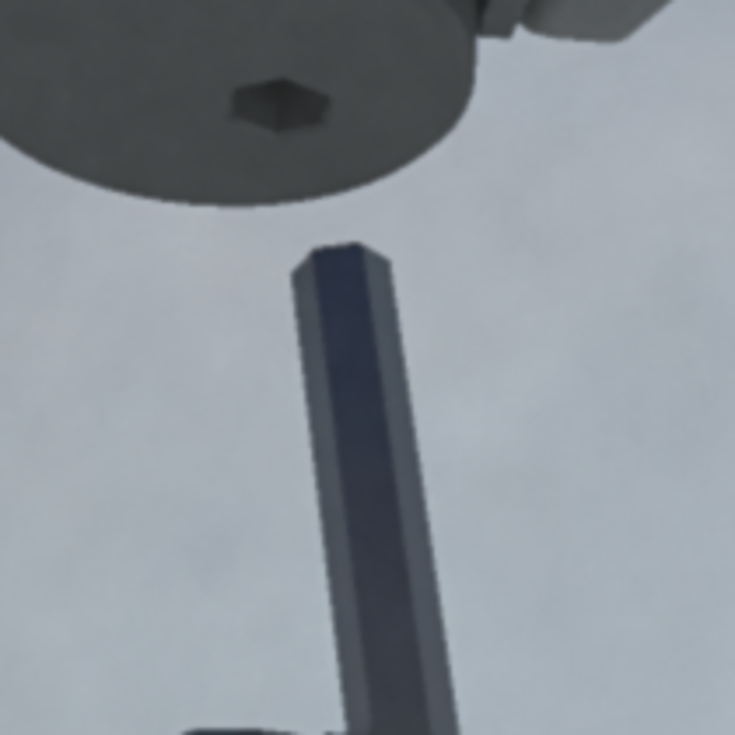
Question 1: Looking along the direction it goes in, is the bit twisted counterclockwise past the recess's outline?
No.
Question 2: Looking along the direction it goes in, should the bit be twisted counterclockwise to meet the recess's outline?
Yes.
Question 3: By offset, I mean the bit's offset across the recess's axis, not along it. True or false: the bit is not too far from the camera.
True
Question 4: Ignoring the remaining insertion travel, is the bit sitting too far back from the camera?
No.
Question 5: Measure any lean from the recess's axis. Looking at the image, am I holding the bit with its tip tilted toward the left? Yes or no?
Yes
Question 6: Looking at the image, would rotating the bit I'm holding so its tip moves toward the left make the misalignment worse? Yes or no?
Yes
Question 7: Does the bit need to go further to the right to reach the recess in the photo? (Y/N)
N
